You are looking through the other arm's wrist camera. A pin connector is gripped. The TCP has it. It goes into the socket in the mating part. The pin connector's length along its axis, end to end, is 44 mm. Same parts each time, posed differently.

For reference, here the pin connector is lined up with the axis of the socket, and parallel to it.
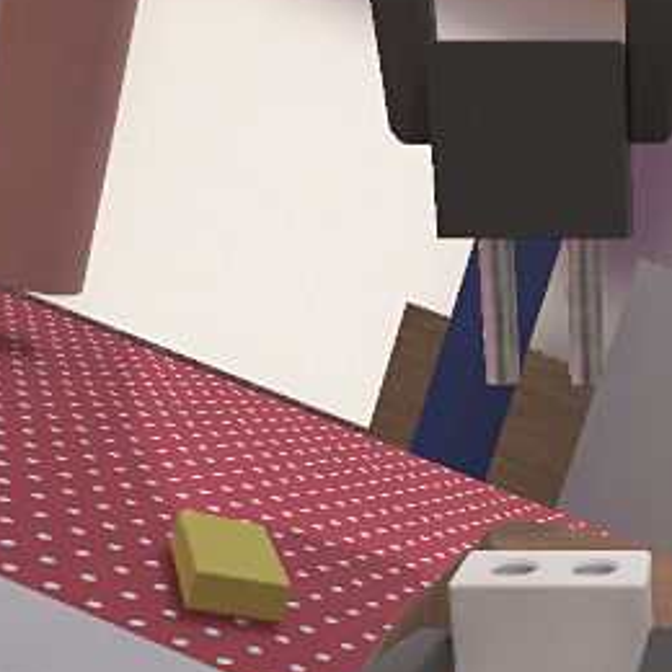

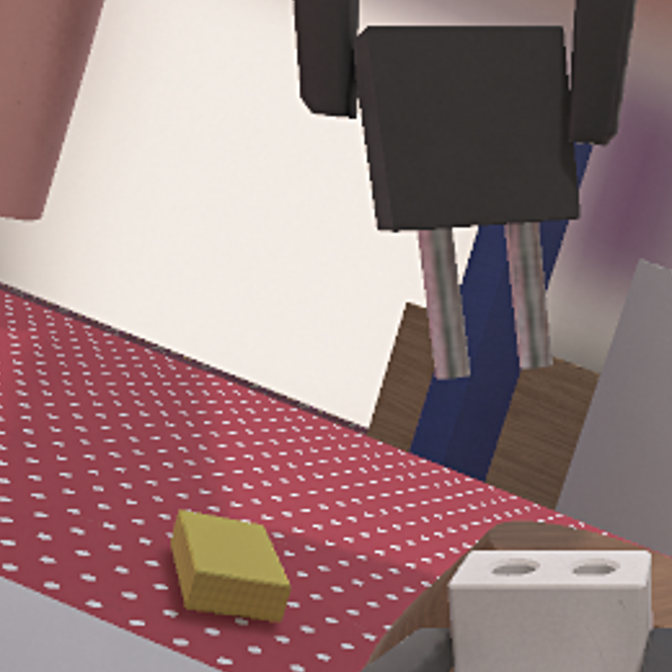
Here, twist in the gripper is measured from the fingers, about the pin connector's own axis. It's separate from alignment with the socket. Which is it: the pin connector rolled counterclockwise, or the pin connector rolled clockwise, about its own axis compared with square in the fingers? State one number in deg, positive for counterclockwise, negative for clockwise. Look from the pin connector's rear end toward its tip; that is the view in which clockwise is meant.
25
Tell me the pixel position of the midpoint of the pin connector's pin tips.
[495, 370]
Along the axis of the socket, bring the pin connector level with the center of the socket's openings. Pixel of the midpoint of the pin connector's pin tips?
[506, 567]

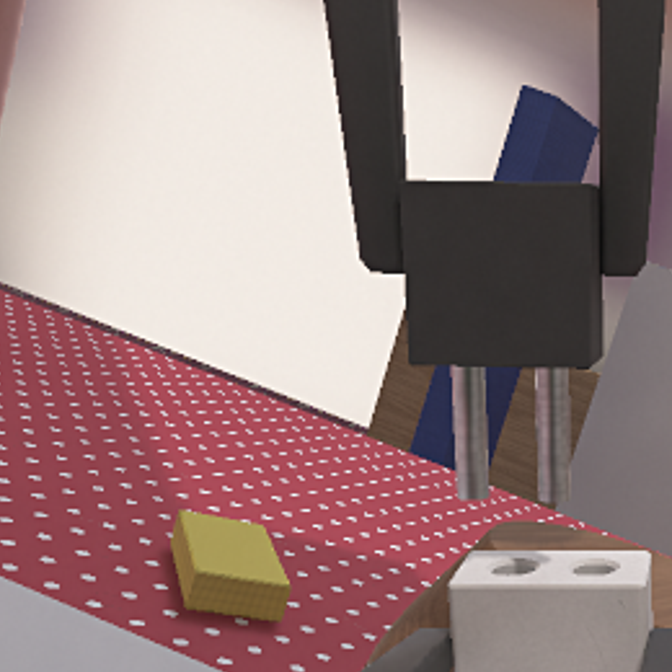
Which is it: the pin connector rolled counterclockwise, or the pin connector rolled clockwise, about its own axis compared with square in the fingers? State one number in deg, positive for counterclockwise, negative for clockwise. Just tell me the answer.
-8
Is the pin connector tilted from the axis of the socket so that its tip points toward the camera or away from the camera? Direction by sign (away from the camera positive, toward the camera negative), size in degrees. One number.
-1
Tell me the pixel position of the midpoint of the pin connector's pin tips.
[513, 497]
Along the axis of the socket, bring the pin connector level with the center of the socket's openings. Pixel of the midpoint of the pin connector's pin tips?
[517, 567]

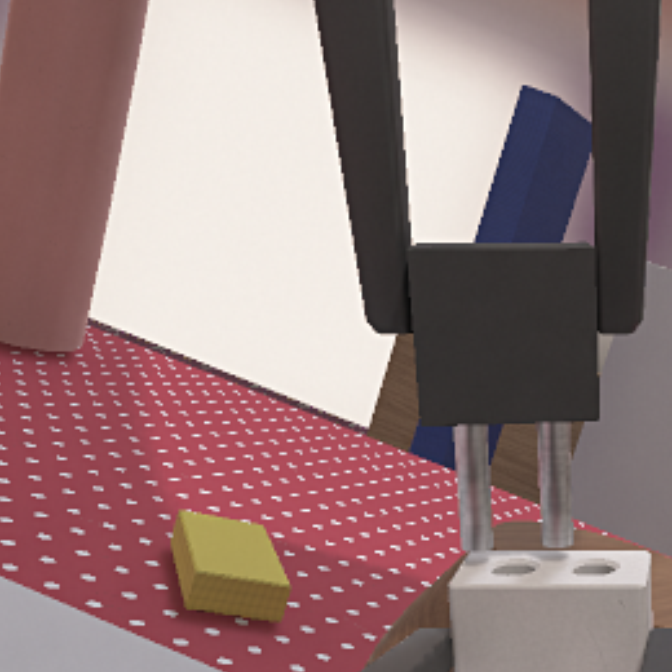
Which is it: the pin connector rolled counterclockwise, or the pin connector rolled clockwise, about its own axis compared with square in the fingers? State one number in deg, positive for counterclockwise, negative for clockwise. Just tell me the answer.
10
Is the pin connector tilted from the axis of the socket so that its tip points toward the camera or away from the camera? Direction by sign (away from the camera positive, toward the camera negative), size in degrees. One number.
0
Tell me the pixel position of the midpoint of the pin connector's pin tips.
[518, 545]
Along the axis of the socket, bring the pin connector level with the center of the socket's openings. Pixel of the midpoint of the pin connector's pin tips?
[518, 560]

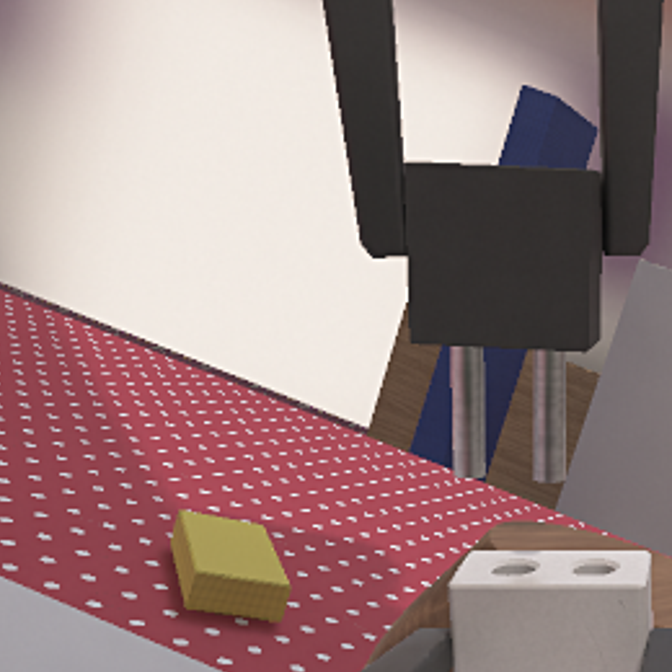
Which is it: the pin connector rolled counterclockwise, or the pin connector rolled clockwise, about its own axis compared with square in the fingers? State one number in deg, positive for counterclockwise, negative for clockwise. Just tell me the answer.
-14
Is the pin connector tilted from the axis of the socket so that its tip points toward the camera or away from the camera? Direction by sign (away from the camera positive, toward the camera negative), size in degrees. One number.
0
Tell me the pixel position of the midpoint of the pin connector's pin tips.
[509, 477]
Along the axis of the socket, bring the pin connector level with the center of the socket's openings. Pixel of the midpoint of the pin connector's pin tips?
[513, 559]

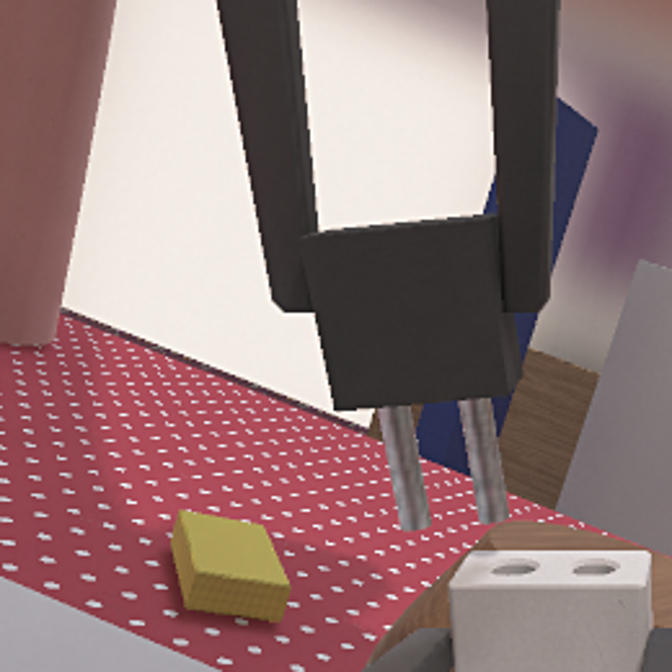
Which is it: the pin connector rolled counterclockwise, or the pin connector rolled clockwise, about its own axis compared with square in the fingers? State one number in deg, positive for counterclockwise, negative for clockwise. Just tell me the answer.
0
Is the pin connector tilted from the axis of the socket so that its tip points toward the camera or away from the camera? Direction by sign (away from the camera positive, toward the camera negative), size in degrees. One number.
1
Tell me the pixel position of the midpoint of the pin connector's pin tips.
[455, 522]
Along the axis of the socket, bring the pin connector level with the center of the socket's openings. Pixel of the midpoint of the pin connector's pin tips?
[457, 556]

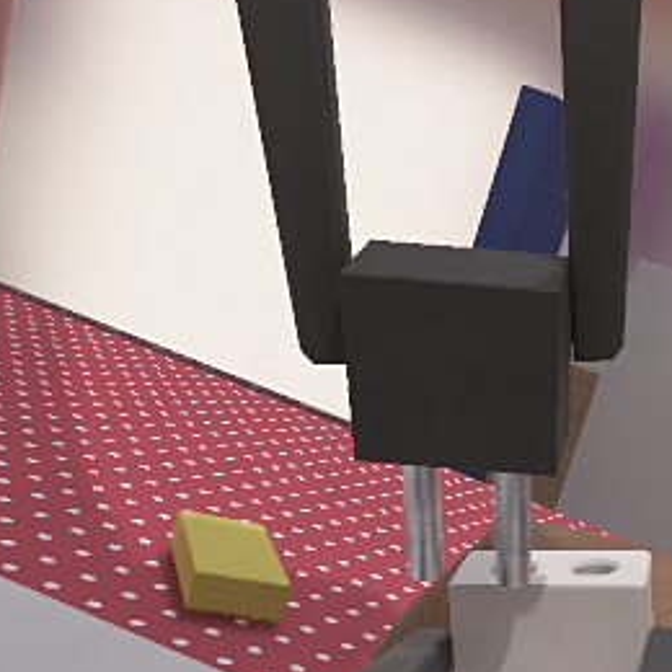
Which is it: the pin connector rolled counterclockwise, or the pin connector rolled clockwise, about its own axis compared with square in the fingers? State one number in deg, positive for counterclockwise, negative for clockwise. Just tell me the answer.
-5
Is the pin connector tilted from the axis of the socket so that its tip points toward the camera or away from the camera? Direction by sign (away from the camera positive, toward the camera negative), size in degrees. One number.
15
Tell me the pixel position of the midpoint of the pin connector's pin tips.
[470, 575]
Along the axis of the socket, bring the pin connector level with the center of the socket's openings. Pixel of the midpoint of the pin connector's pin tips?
[471, 595]

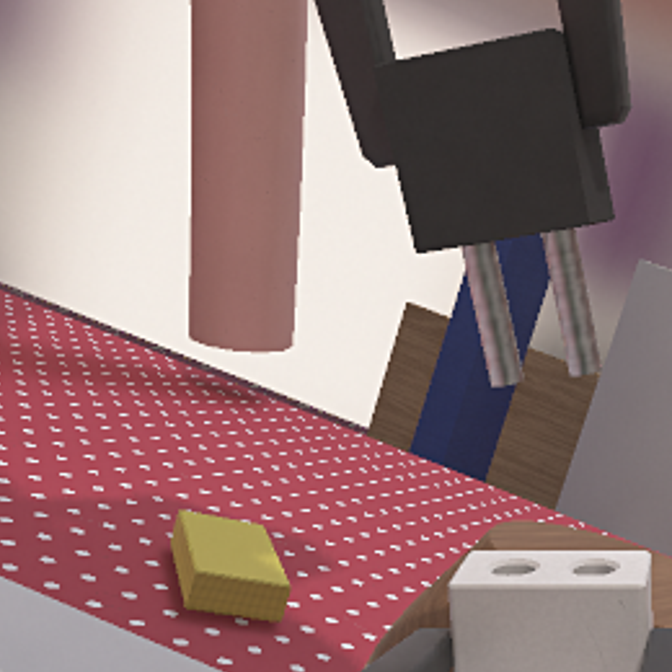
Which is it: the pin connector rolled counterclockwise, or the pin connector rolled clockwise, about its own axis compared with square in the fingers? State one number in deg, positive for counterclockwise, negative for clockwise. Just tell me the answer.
0
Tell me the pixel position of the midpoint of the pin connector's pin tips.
[546, 377]
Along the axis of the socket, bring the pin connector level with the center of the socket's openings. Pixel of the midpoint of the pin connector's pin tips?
[554, 562]
